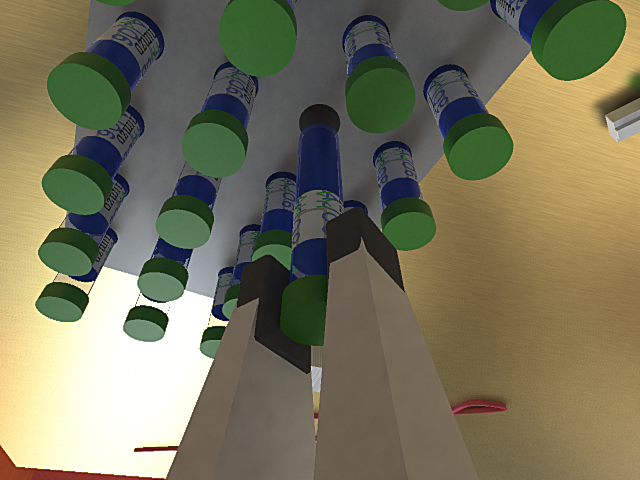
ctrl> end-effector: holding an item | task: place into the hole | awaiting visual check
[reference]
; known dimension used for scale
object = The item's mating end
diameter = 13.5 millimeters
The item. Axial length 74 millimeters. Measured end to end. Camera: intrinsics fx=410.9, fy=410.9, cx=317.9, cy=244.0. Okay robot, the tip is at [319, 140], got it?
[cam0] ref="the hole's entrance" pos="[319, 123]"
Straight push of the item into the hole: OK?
Yes. It's lined up and straight, so slide it straight in.
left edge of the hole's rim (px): [298, 123]
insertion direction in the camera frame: [0.00, -0.70, 0.71]
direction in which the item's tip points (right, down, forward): [0.00, -0.70, 0.71]
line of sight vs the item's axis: 30.5°
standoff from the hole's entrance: 0.010 m
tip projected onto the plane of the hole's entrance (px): [318, 124]
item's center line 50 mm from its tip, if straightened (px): [319, 245]
